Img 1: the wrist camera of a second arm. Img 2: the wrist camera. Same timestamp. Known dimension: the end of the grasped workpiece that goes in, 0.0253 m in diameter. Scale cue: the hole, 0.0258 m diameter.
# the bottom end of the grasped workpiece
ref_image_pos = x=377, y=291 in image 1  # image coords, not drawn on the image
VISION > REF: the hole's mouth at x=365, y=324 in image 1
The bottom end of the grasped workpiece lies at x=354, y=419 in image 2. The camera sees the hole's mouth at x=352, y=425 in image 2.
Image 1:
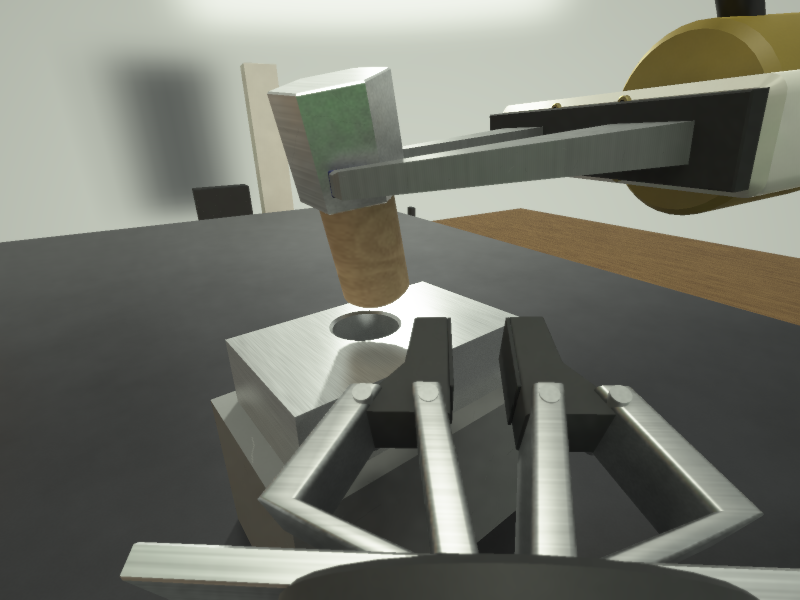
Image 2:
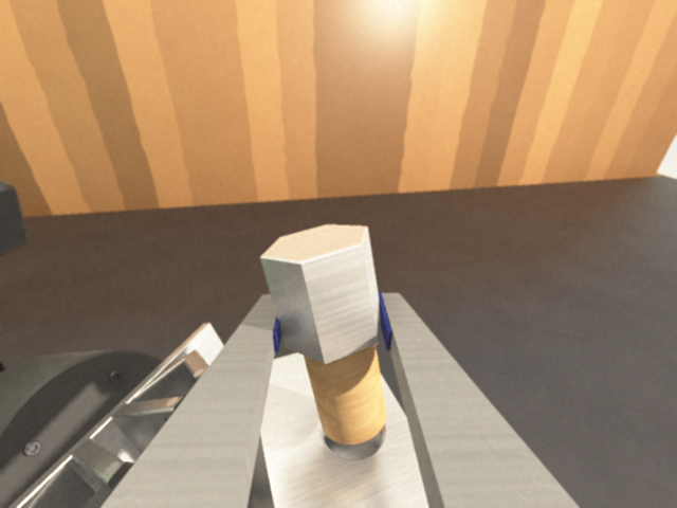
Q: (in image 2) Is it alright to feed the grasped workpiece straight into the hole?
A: Not yet. Swing the grasped workpiece's tail end 12.3 deg to the right and 9.9 deg toward the viewer, pivoting on its tip. Shift the grasped workpiece 0.6 mm to the left and 5.3 mm away from the viewer. Then push it straight in.
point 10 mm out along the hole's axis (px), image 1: x=363, y=300
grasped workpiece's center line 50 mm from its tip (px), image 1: x=347, y=160
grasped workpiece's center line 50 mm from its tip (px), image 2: x=329, y=305
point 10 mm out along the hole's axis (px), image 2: x=353, y=411
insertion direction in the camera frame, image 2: [-0.02, 0.86, 0.51]
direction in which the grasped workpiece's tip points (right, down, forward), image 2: [0.18, 0.93, 0.33]
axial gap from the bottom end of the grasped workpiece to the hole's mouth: 12.9 mm
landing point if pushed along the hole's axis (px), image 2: x=352, y=438
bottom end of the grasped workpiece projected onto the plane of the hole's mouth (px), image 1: x=378, y=322
